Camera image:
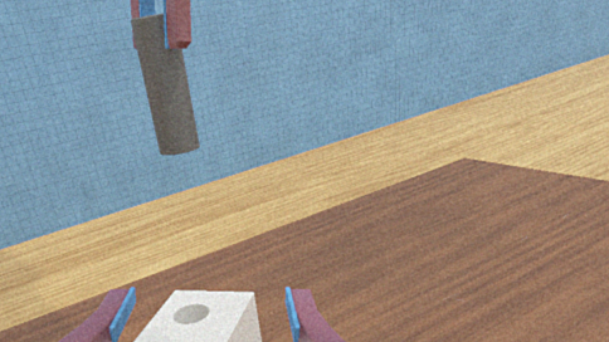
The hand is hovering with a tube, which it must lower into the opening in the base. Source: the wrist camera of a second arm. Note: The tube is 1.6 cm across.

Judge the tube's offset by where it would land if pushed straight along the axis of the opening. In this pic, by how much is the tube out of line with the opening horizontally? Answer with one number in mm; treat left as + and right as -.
-10.1 mm
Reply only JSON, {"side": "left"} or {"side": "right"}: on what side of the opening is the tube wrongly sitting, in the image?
{"side": "right"}
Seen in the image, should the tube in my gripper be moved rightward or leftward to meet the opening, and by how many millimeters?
Leftward, 10.1 mm
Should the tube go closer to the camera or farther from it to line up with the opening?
Closer
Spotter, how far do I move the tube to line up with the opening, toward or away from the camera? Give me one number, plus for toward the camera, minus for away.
+8.2 mm
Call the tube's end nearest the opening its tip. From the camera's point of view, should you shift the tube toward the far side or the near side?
The near side
